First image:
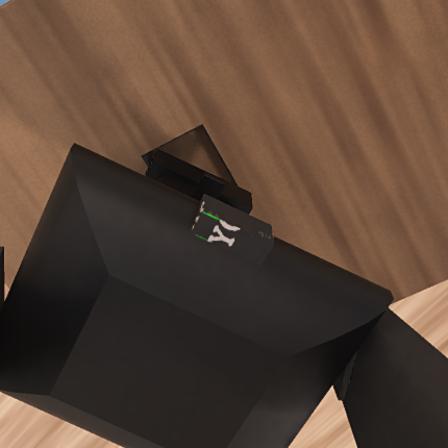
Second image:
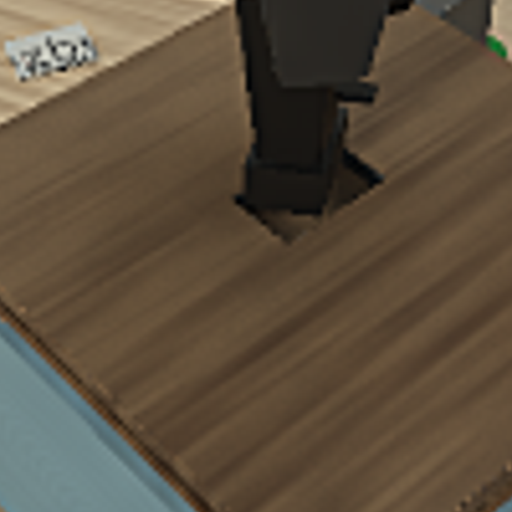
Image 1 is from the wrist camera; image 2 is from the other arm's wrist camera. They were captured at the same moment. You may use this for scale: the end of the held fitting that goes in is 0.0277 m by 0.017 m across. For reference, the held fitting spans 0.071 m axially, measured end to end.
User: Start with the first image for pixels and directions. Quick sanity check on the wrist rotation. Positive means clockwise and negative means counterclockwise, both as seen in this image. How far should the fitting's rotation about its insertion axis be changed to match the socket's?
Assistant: 36.4°
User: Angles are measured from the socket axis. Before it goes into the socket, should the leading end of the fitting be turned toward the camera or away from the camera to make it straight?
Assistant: toward
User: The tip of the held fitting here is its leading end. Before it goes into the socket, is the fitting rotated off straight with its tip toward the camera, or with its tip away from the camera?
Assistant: It's rotated with its tip away from the camera.
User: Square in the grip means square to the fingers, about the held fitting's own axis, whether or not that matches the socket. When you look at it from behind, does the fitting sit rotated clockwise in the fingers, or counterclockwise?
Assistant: clockwise
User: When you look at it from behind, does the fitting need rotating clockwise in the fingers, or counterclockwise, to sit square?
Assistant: counterclockwise
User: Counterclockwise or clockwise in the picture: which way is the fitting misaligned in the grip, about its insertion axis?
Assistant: clockwise
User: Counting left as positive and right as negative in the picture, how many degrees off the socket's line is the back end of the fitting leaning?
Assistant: 6.7°
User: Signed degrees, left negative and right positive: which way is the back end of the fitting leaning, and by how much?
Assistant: -6.7°
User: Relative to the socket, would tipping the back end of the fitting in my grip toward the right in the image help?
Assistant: Yes
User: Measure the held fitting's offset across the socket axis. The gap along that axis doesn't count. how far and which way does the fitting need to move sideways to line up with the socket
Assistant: 2.2 mm right
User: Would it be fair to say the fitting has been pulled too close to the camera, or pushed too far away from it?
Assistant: pushed
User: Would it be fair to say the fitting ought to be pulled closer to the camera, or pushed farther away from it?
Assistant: pulled
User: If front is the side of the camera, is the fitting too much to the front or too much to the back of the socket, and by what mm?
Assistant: Too much to the back, 2.1 mm.
